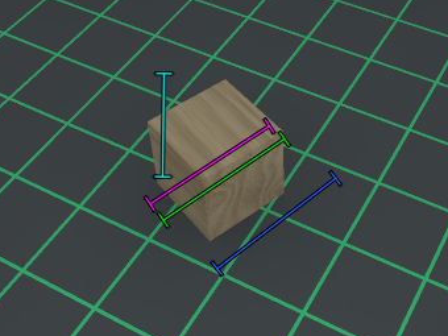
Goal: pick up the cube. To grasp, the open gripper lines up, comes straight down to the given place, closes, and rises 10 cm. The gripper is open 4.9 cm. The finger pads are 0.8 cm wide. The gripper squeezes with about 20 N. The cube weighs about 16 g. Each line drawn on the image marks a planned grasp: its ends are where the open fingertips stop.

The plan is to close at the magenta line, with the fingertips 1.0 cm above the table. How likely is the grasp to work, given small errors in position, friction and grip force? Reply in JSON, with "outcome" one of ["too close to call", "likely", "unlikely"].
{"outcome": "likely"}
